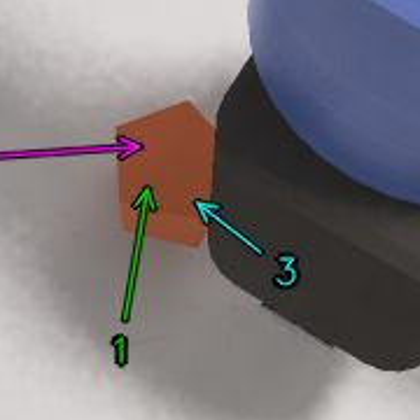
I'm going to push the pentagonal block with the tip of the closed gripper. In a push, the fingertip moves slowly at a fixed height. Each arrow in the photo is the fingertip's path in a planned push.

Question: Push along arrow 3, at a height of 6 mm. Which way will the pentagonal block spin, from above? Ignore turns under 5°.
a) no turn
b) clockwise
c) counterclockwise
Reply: a
